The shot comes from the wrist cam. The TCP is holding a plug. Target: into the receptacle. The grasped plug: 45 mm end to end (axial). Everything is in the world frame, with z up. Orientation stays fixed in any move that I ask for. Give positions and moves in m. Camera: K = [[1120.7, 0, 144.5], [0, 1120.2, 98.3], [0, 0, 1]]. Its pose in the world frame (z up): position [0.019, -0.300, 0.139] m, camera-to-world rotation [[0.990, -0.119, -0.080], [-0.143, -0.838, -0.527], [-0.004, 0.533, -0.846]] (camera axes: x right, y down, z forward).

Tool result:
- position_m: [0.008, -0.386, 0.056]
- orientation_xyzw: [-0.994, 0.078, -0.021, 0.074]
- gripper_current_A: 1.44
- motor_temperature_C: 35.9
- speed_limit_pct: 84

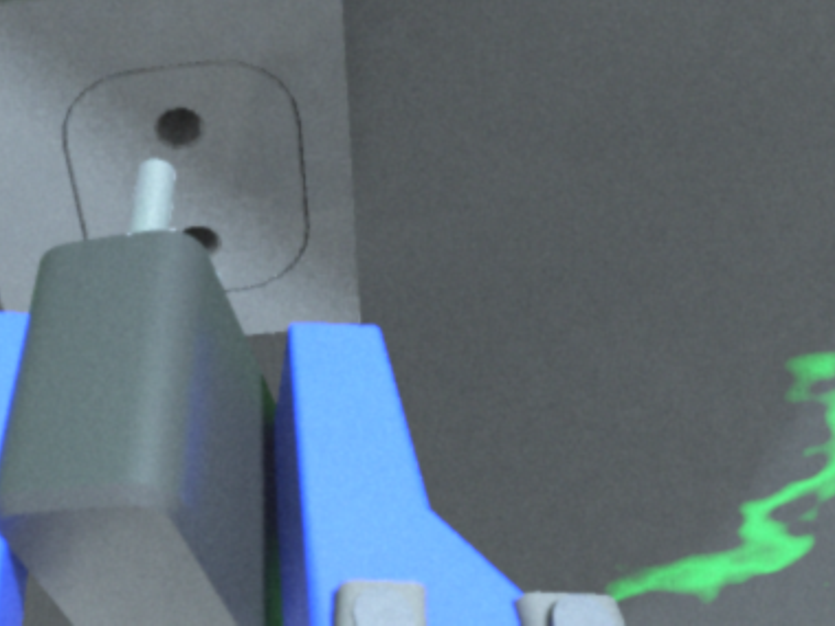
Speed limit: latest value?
84%
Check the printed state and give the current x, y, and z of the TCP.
[0.008, -0.386, 0.056]
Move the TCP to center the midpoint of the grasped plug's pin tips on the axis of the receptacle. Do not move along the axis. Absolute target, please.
[0.009, -0.391, 0.056]
